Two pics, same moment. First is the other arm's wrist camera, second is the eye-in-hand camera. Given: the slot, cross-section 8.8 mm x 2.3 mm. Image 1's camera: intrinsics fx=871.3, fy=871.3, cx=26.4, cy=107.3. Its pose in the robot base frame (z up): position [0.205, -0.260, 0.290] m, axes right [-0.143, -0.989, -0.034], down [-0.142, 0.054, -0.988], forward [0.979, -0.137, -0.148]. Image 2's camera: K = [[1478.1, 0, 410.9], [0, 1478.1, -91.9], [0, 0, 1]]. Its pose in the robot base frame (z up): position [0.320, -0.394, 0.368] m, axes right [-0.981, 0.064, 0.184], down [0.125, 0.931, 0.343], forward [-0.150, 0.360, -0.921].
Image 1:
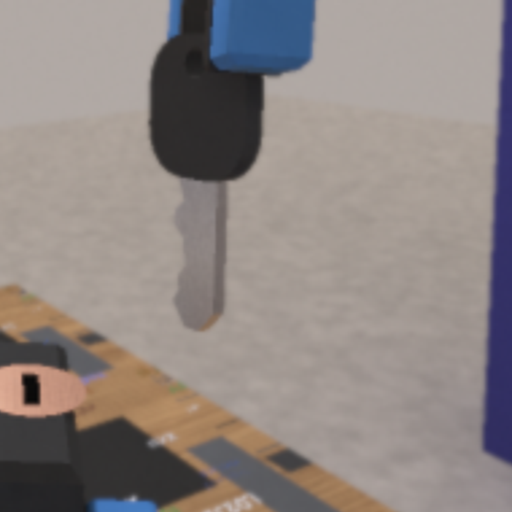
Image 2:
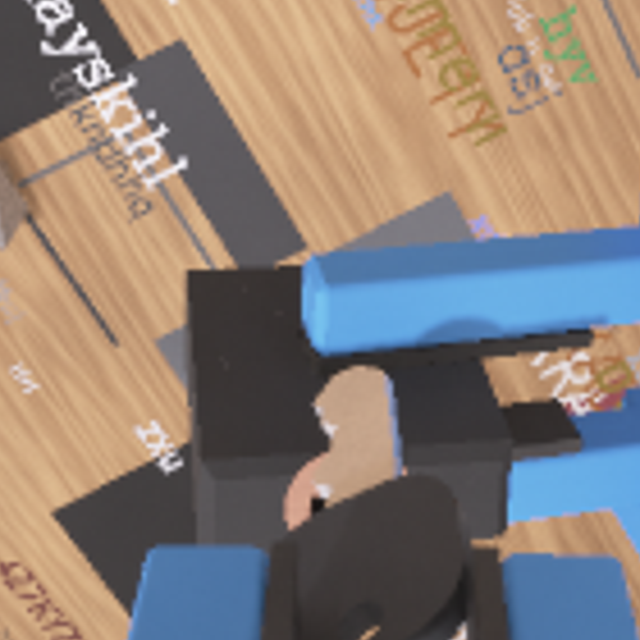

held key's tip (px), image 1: (196, 328)
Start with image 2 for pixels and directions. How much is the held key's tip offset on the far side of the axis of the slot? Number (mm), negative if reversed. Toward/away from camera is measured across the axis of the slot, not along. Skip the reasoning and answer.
-21.2
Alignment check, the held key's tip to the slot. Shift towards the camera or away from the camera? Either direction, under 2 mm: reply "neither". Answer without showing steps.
away
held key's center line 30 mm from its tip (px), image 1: (202, 99)
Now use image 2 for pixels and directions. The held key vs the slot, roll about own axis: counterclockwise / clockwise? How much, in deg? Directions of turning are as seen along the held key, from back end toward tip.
counterclockwise, 28°
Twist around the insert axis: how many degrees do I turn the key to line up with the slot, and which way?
28°, clockwise
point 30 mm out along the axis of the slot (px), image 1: (41, 161)
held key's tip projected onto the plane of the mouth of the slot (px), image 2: (338, 333)
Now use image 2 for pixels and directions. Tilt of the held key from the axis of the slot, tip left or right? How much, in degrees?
right, 6°
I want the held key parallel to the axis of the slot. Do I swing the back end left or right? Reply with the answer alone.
right
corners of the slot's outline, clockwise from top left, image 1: (22, 373), (39, 374), (41, 405), (22, 405)
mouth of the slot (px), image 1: (31, 389)
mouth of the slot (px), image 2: (349, 501)
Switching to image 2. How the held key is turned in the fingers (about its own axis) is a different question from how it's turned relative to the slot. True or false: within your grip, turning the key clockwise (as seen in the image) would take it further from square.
False
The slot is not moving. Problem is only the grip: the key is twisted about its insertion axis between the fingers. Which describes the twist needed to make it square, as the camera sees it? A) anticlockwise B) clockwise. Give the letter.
B
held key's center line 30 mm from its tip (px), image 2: (365, 592)
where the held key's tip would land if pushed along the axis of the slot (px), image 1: (191, 387)
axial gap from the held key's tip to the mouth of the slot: 8.2 mm
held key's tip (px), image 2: (349, 377)
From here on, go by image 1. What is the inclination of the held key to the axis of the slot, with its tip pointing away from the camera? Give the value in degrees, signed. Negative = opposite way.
-5
